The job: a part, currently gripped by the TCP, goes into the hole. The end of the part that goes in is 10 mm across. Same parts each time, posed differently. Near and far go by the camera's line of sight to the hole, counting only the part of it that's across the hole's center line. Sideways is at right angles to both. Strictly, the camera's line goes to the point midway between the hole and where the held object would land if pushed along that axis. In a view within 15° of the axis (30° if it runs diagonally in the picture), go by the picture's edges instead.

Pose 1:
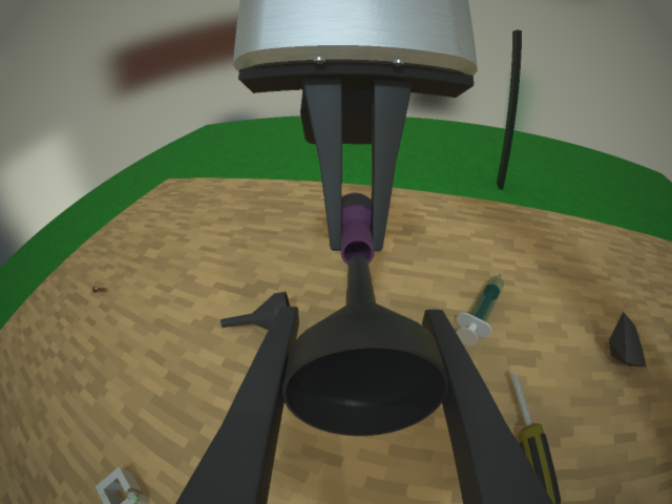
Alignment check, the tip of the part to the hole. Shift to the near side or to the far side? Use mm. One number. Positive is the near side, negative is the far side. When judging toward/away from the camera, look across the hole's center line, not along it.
0

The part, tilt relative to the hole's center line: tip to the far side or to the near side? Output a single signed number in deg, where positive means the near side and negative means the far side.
0.0
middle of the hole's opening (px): (357, 253)
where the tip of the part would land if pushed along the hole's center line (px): (357, 253)
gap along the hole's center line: 9 mm

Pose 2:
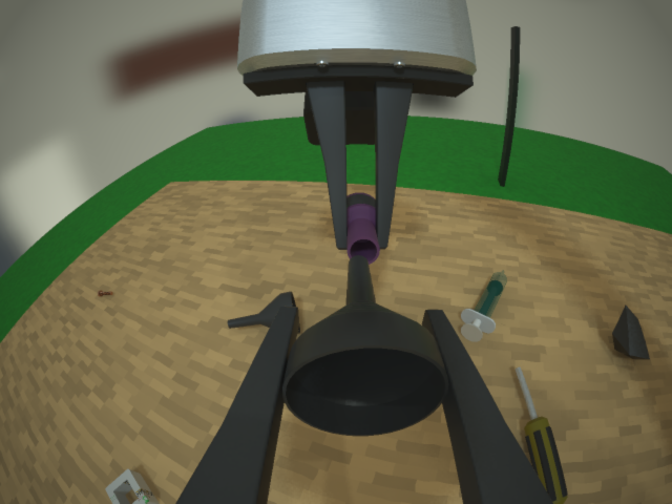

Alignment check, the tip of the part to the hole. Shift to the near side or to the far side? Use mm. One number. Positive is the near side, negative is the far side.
-1

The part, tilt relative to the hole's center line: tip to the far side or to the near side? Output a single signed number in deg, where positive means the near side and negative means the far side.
0.0
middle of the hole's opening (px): (363, 251)
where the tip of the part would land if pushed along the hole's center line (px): (357, 249)
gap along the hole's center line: 12 mm

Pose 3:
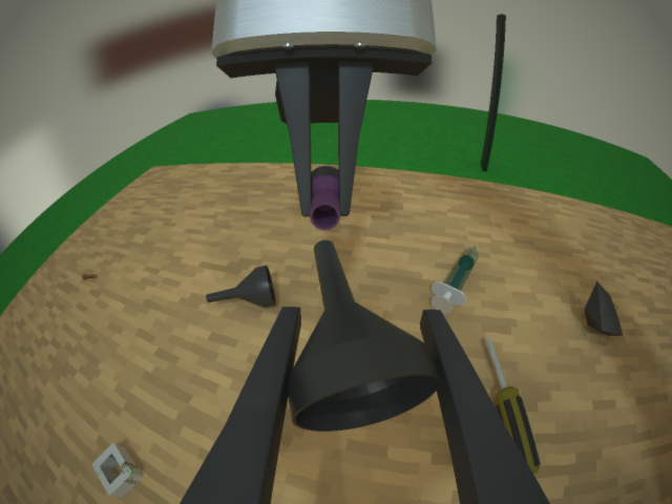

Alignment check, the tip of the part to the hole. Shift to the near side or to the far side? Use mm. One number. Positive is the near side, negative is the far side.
0

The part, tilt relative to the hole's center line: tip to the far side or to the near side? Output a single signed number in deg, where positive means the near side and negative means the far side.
10.0
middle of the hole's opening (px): (324, 216)
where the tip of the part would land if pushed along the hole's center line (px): (325, 217)
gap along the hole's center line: 29 mm

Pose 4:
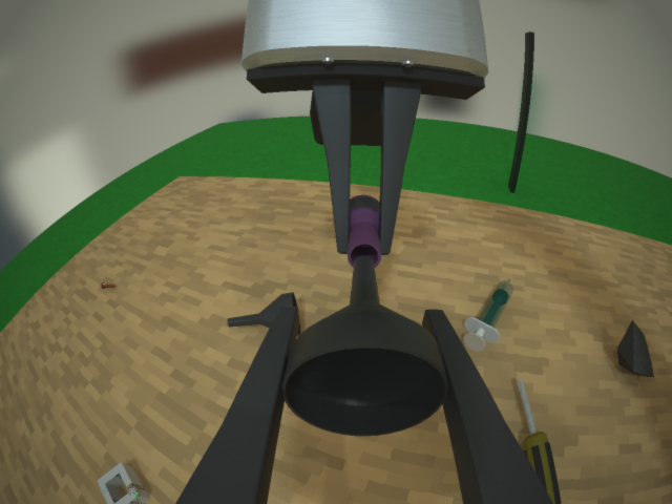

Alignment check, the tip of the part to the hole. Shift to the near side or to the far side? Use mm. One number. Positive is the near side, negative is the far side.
0

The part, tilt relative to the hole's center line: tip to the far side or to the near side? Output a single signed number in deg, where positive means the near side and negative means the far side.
0.0
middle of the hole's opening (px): (364, 256)
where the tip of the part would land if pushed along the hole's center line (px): (363, 255)
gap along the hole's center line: 7 mm

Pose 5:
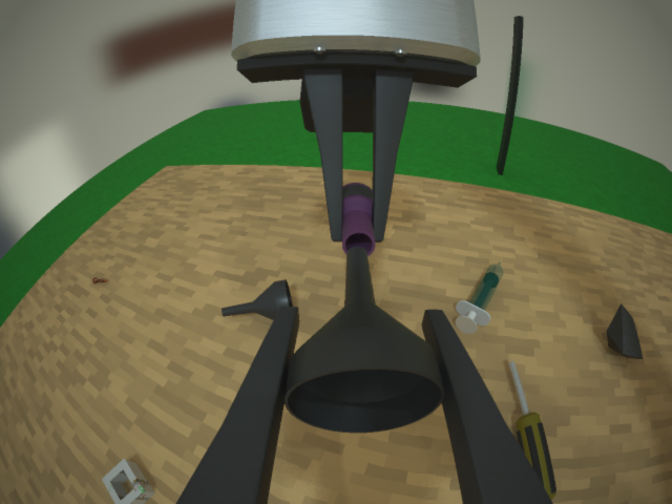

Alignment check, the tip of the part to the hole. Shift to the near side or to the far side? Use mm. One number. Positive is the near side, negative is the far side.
-2

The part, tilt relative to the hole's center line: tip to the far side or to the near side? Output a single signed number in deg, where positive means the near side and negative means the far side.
4.2
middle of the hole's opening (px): (358, 245)
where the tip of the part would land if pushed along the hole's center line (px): (356, 241)
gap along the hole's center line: 11 mm

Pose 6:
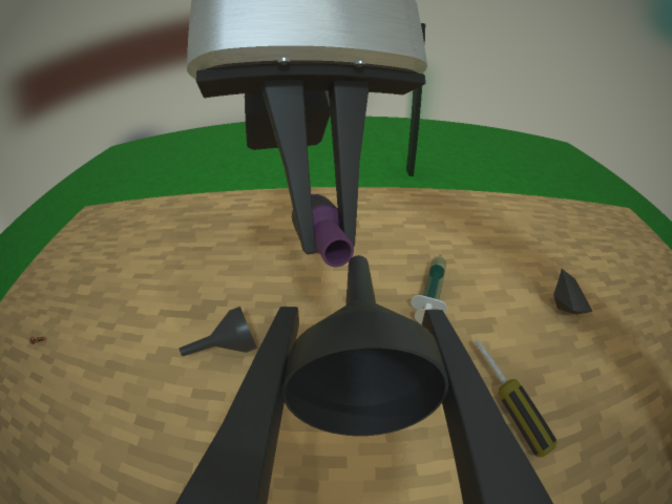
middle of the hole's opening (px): (338, 252)
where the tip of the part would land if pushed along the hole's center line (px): (348, 250)
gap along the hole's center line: 12 mm

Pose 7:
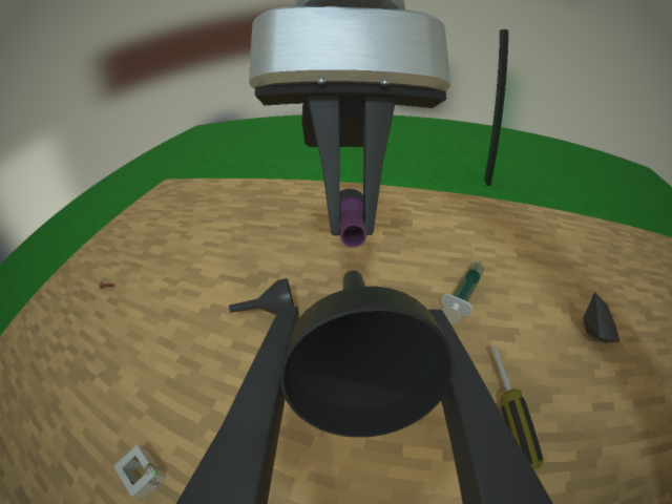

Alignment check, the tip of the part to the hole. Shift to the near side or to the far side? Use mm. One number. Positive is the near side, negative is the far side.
0

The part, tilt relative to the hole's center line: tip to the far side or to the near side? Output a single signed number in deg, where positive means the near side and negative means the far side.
-11.9
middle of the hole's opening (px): (353, 235)
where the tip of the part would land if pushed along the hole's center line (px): (348, 235)
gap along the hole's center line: 43 mm

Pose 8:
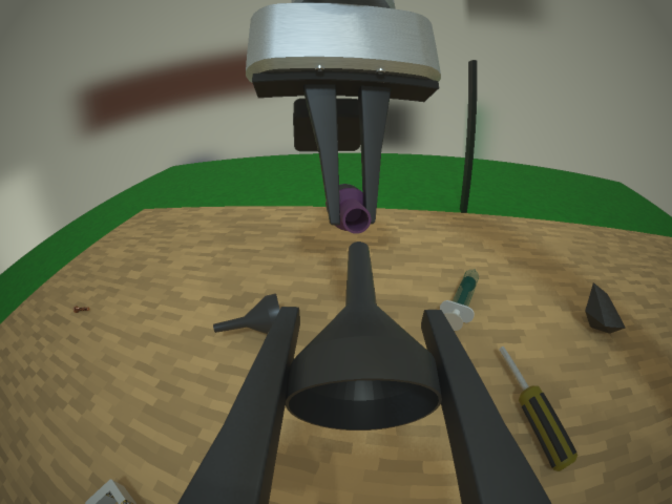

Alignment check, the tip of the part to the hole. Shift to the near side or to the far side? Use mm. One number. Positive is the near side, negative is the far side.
0

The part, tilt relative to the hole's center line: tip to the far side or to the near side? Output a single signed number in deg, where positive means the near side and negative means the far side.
13.5
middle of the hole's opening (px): (357, 220)
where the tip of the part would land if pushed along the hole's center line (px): (346, 226)
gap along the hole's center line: 35 mm
